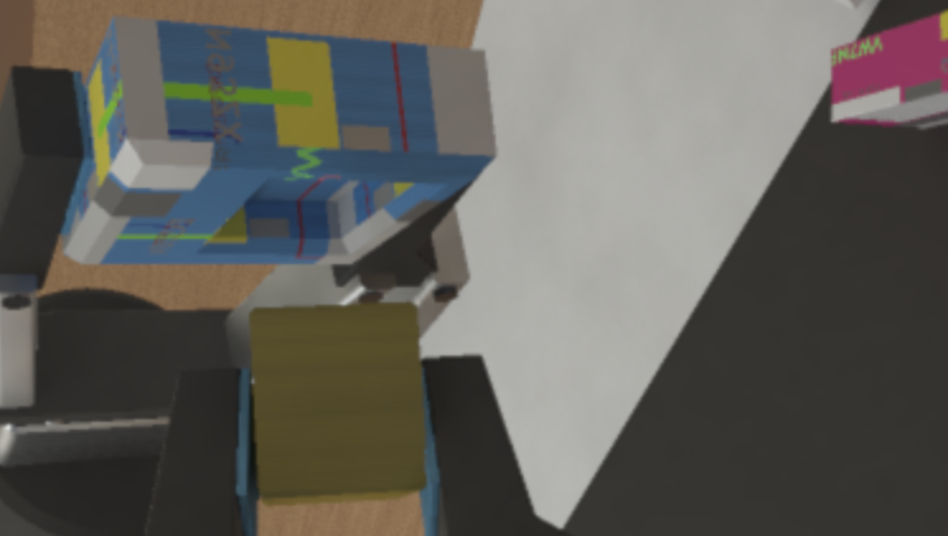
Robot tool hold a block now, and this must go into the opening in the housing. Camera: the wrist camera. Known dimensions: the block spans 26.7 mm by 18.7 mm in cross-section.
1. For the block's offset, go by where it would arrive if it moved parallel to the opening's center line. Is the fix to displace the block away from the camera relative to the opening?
Yes
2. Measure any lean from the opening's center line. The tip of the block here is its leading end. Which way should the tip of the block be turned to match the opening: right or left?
Left
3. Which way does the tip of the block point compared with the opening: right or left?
Right
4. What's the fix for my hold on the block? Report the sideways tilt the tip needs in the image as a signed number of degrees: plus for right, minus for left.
-3°
